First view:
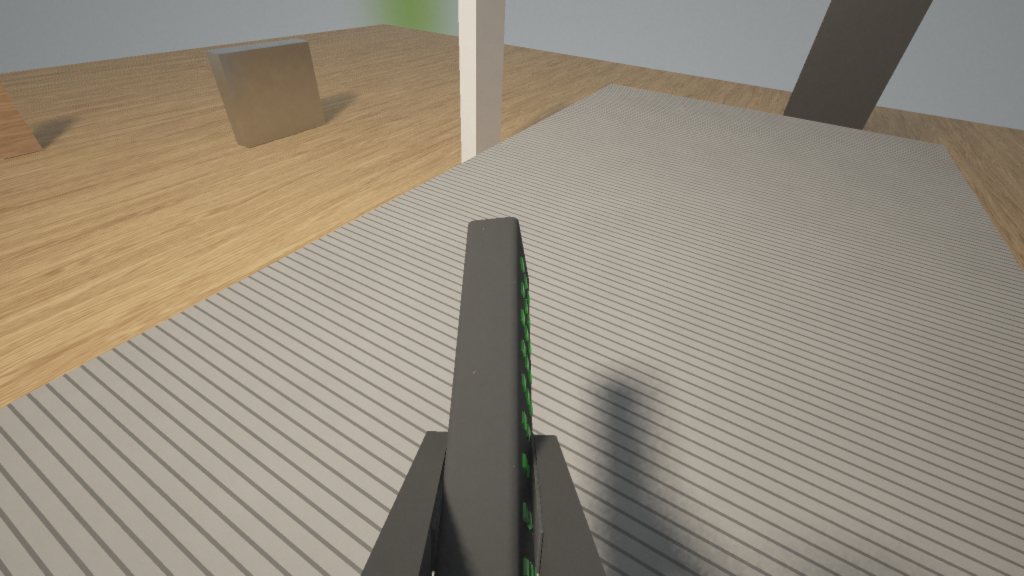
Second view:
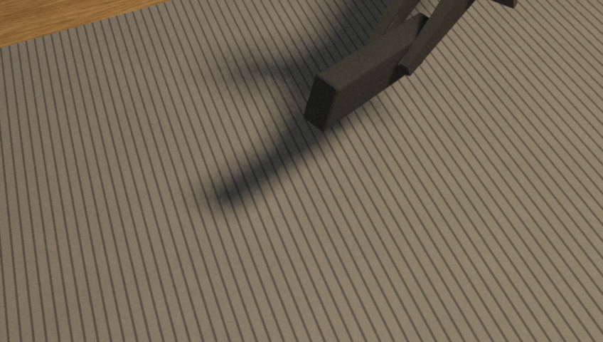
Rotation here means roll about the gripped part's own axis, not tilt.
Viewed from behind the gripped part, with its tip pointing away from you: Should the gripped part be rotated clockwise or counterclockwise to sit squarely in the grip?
Clockwise
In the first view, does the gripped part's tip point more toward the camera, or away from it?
Away
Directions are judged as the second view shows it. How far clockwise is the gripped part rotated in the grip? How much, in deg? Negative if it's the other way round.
11
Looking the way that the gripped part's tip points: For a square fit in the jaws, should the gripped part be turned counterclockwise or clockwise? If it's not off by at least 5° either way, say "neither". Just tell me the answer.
Clockwise
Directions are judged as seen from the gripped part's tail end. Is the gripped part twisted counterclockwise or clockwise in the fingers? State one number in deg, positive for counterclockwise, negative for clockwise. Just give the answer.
11
